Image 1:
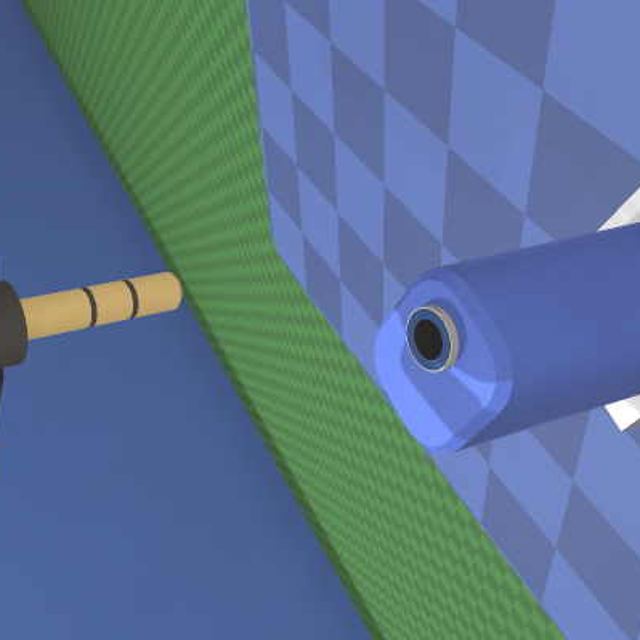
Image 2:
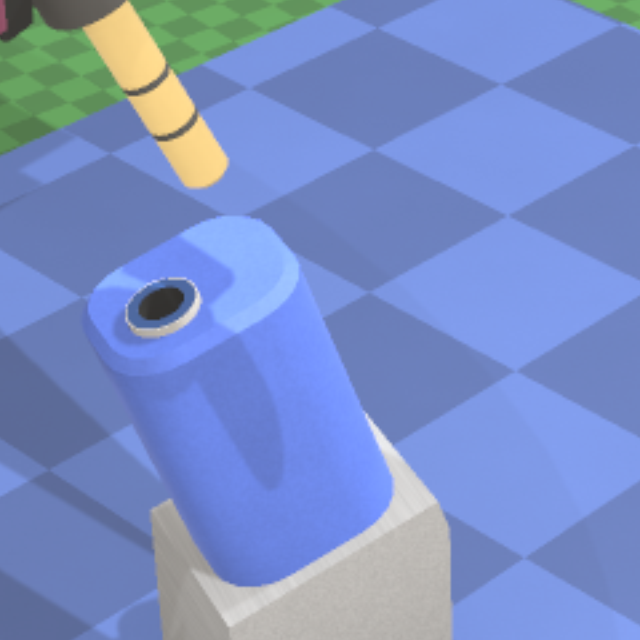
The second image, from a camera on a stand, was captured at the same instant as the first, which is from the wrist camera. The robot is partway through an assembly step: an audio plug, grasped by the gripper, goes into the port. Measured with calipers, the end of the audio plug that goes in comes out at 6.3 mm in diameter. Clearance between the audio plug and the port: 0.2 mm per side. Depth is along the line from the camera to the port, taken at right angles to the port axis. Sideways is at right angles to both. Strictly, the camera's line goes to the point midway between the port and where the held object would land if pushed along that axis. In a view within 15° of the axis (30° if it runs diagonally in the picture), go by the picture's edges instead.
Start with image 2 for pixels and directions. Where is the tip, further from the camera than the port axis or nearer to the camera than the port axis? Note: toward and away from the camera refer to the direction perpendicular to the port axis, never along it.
Nearer
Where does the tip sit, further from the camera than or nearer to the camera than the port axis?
Nearer
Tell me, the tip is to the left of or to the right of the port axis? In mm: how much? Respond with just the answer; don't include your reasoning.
Right, 13 mm
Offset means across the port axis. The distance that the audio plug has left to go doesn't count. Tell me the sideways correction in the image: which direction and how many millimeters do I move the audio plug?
Left, 13 mm
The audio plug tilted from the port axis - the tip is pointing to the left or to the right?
Right
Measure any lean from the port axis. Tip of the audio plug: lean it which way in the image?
Left
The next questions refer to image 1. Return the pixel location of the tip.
x=175, y=289
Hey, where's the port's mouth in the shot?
x=428, y=339
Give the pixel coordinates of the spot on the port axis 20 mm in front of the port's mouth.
x=322, y=366
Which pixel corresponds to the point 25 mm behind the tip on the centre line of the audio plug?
x=39, y=316
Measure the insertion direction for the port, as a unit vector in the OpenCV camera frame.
[0.91, -0.22, 0.34]
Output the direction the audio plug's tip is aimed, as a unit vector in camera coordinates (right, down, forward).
[0.87, -0.21, 0.45]
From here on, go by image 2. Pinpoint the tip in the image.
x=208, y=176
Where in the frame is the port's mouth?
x=161, y=303
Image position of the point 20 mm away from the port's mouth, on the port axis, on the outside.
x=107, y=195
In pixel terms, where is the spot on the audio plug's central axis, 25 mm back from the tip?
x=112, y=25
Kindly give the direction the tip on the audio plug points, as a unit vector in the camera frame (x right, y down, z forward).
[0.37, 0.69, 0.62]
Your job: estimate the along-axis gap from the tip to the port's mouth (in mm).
32 mm
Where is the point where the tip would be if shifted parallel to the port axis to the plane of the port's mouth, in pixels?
x=291, y=357
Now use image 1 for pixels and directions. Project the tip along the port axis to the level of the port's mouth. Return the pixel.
x=335, y=256
